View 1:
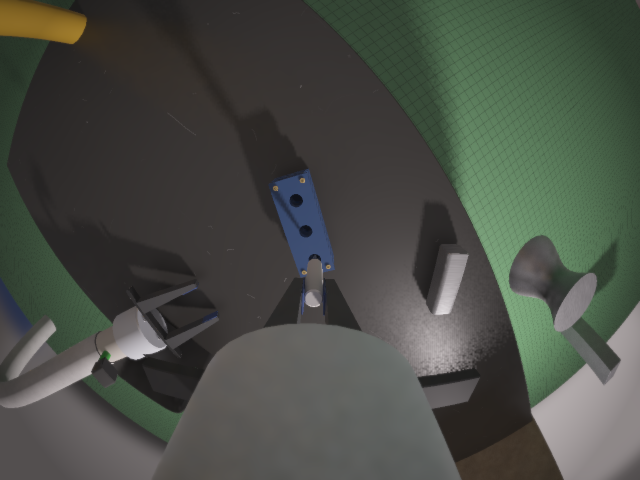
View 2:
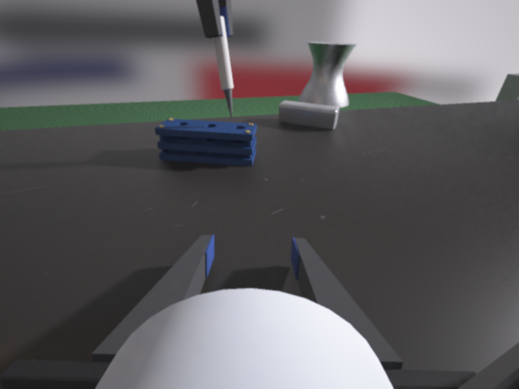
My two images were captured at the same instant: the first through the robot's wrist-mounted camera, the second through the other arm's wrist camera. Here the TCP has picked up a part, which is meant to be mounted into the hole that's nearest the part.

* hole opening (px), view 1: (314, 259)
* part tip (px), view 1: (315, 255)
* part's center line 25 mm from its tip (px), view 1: (314, 264)
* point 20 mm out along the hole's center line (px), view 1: (314, 269)
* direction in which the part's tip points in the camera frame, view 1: [-0.01, -0.24, 0.97]
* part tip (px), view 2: (231, 117)
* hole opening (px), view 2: (239, 127)
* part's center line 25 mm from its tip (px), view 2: (228, 92)
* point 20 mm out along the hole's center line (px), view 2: (239, 108)
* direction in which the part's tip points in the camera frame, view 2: [0.11, 0.89, 0.45]
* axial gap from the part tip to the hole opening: 9.6 mm
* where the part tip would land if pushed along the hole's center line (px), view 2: (231, 126)
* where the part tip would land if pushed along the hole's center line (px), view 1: (315, 251)
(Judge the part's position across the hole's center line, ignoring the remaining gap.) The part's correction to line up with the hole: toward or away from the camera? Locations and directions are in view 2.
Toward
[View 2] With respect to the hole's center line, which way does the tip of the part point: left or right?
right
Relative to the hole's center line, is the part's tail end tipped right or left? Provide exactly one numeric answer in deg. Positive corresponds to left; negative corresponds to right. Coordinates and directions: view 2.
7
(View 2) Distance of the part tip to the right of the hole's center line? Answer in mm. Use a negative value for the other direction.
-8.1
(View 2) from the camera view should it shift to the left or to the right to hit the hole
to the right
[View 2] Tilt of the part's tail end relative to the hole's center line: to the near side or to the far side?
far side
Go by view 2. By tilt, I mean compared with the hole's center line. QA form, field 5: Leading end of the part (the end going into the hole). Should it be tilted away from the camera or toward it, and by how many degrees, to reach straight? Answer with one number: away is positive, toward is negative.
5°
